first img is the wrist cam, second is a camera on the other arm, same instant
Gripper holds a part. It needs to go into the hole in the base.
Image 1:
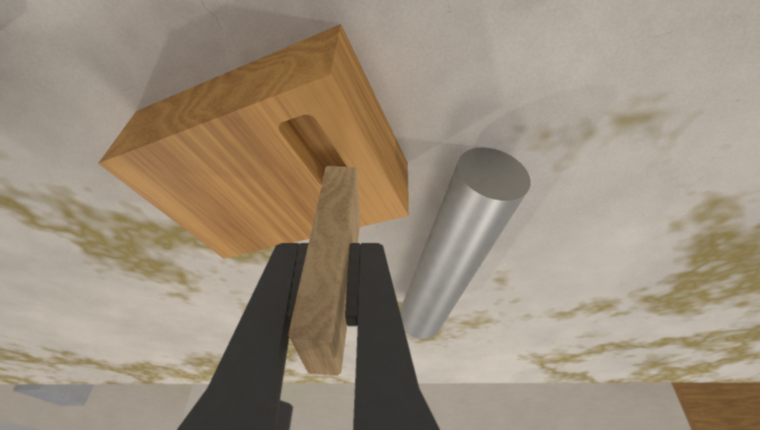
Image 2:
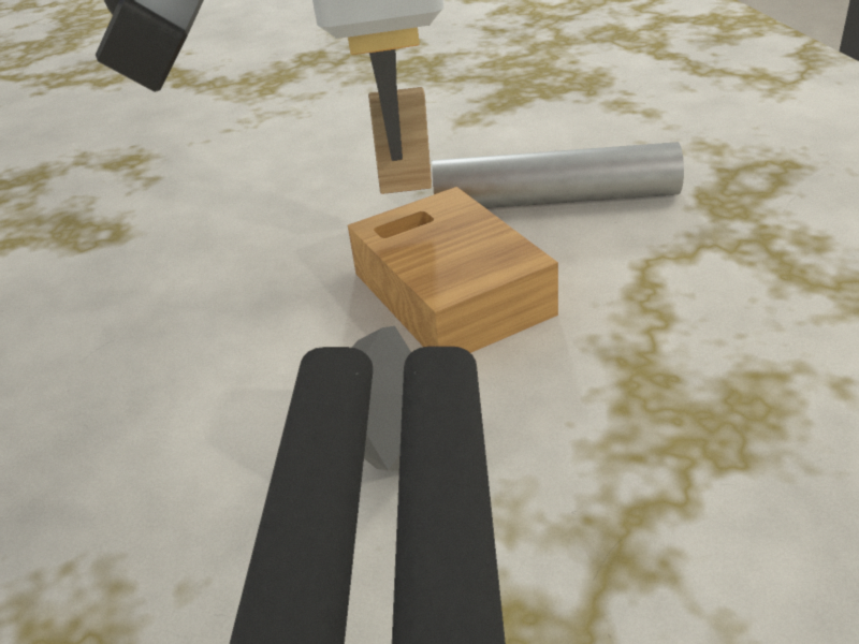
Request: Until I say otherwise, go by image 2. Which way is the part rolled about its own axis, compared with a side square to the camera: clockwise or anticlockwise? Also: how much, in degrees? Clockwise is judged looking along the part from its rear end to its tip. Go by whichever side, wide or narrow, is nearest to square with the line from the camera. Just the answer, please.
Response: Anticlockwise, 3 degrees
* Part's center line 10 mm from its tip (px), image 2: (403,165)
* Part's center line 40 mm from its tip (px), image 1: (317,354)
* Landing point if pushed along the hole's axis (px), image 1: (348,161)
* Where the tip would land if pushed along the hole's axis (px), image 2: (408,213)
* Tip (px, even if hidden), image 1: (344,194)
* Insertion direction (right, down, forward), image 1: [0.03, -0.77, 0.63]
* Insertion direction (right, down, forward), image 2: [0.09, 0.79, 0.60]
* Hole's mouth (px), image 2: (403,224)

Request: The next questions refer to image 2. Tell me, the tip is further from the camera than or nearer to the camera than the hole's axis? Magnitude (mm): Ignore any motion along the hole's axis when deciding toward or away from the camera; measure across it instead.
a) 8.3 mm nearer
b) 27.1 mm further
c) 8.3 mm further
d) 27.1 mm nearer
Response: c
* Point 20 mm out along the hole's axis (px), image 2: (398,180)

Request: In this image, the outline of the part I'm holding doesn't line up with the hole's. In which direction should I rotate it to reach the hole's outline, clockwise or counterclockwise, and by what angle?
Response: Counterclockwise, 23°.

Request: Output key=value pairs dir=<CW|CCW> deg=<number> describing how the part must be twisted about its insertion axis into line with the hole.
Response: dir=CCW deg=23

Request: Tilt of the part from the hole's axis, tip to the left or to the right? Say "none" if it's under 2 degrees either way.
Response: none
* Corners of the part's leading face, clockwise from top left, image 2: (380,186), (428,181), (430,188), (381,194)
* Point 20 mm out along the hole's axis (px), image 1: (305,210)

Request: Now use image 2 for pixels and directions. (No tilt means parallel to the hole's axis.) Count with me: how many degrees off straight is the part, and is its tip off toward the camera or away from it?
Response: 2 degrees, away from the camera.

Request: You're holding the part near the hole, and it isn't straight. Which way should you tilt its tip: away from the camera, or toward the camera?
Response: toward
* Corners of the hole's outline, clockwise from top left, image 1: (274,124), (311,111), (354,178), (322,187)
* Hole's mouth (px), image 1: (317,153)
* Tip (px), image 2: (405,187)

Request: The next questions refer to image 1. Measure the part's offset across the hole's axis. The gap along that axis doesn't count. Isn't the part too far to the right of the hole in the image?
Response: Yes
